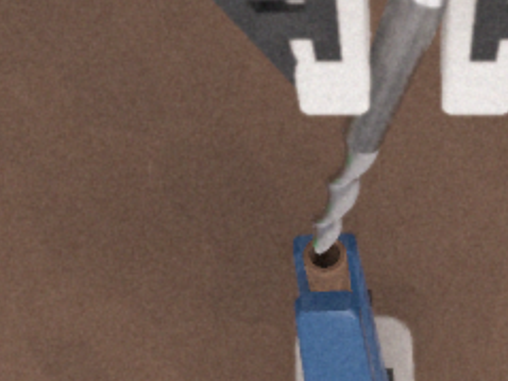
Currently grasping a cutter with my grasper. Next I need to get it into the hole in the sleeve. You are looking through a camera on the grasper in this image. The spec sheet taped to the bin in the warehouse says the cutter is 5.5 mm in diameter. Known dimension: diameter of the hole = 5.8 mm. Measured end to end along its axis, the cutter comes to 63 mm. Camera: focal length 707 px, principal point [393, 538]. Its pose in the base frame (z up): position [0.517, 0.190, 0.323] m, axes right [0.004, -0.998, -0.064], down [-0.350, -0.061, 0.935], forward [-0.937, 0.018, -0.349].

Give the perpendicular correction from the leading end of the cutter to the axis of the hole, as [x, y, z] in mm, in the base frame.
[0.2, 0.0, -1.6]
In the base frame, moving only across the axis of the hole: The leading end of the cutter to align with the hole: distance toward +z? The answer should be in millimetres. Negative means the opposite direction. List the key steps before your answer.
Move to the right ≈ 0.4 mm, along [0.04, -0.97, -0.24]
Move away from the viewer ≈ 1.6 mm, along [0.14, 0.24, -0.96]
z: 0.4 × -0.24 + 1.6 × -0.96 = -1.6 mm
Final answer: -1.6
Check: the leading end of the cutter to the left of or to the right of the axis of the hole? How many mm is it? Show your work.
Leading end at [319, 238], hole at [324, 254]
Gap along the axis ≈ 7.1 mm
Pushed straight in, it lands at [324, 262]
Its miss has a component of 1.9 px to the left
Scale that way ≈ 5.33 px/mm
Offset = 1.9 / 5.33 = 0.4 mm
Final answer: left, 0.4 mm
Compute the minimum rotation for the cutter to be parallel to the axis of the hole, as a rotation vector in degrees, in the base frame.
[-3, 12, 17]
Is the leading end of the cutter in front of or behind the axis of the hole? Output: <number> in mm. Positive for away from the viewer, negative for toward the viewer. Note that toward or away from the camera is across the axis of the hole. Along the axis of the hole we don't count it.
-1.6
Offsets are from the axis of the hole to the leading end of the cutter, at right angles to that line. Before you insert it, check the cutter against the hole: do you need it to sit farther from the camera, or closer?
Farther
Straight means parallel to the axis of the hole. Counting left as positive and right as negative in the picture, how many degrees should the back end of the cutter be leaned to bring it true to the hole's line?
13°
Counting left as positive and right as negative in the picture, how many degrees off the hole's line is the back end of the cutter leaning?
-13°
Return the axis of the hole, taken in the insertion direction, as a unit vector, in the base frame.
[-0.99, -0.01, -0.15]
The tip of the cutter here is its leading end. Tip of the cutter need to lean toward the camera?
Yes
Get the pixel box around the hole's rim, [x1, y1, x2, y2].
[309, 240, 339, 267]
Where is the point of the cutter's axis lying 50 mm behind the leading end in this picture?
[394, 58]
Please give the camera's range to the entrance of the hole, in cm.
14.4 cm
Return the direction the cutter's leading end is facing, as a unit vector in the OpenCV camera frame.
[-0.26, -0.02, 0.96]
